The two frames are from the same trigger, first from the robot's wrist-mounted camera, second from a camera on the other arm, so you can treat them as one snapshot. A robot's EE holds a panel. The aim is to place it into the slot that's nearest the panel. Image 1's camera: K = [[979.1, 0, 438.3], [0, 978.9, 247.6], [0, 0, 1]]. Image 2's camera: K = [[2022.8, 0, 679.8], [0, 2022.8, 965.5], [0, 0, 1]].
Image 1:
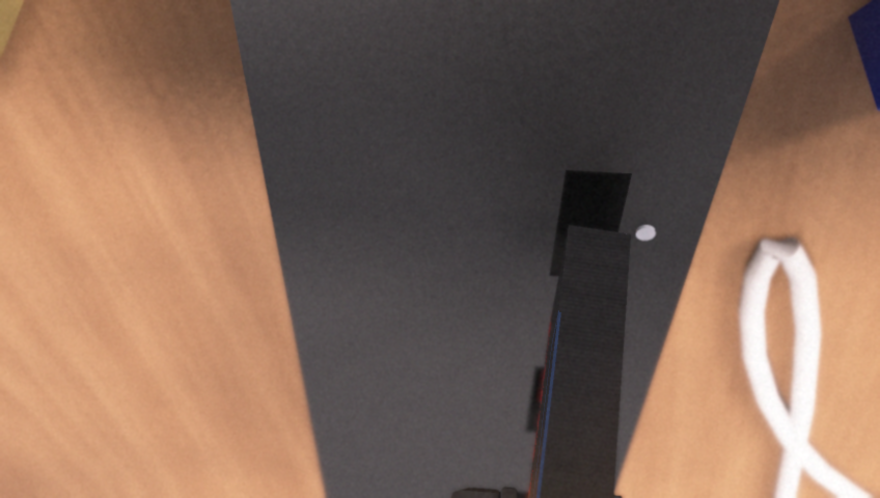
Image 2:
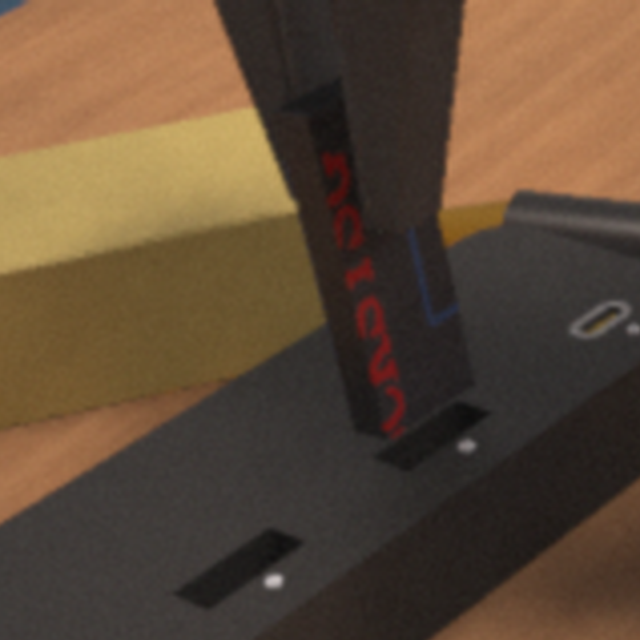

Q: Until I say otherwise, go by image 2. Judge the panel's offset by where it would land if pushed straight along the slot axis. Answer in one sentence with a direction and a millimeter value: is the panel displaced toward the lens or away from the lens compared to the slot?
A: It is displaced 1.8 mm toward the lens.
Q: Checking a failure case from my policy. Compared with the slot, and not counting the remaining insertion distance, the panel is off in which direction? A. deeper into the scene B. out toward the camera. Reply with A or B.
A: B
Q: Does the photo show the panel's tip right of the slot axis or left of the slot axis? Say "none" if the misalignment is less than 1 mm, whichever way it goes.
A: Left
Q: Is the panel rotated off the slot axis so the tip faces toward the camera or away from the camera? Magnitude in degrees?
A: Toward, 5°
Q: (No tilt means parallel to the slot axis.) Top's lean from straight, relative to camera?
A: 5° away from the camera.
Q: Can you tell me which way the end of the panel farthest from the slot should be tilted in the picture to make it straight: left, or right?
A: Right
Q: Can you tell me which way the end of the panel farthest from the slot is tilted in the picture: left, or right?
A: Left
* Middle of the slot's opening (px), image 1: [587, 228]
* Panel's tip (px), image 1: [587, 280]
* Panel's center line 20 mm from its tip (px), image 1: [571, 448]
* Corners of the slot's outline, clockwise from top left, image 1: [565, 170], [632, 173], [607, 279], [549, 276]
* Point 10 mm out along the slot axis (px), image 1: [590, 303]
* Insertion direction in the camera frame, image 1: [0.07, -0.77, 0.63]
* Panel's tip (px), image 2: [416, 409]
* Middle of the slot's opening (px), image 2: [433, 435]
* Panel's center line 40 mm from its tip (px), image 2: [342, 99]
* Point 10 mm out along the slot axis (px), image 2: [422, 367]
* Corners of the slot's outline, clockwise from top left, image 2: [371, 457], [457, 399], [493, 412], [408, 472]
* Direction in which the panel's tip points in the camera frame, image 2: [0.13, 0.74, 0.66]
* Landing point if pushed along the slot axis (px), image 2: [421, 443]
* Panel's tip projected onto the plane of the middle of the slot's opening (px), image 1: [586, 242]
